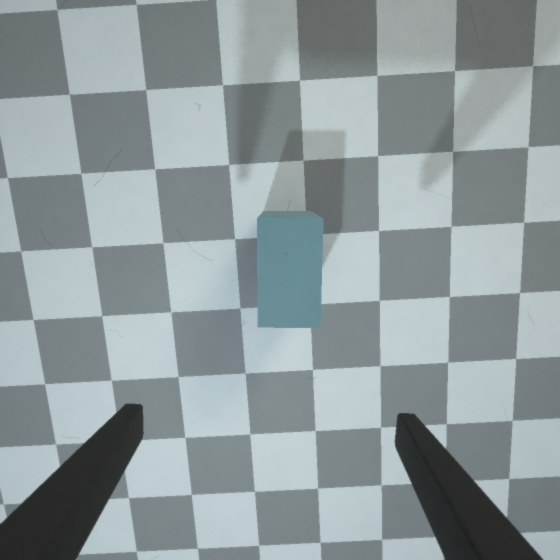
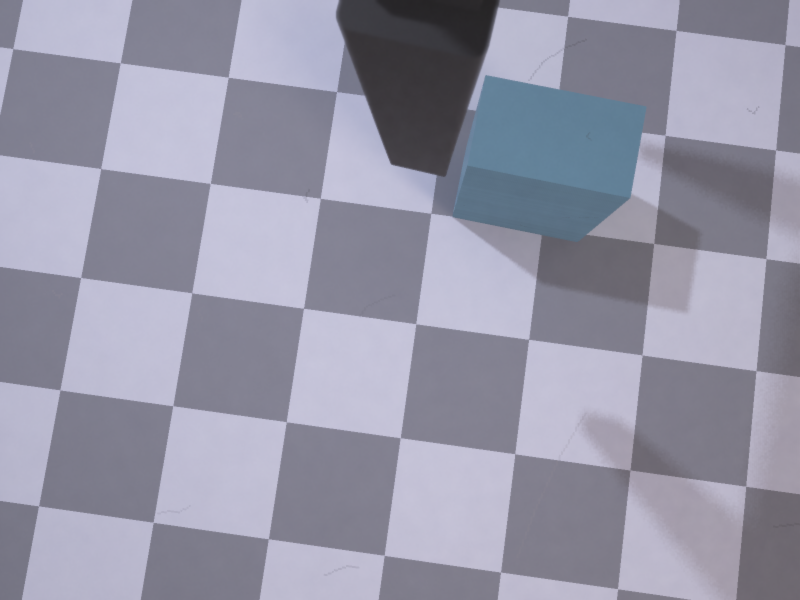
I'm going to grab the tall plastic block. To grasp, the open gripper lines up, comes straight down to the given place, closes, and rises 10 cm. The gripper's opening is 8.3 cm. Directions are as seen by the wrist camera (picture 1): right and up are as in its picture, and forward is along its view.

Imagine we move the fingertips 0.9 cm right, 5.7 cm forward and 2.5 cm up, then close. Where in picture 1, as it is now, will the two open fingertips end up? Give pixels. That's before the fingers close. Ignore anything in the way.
(203, 324) and (382, 330)

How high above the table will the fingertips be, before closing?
8.3 cm

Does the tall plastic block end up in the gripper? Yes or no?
No

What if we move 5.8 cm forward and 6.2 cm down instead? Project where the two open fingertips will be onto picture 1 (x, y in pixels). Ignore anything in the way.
(183, 513) and (362, 519)
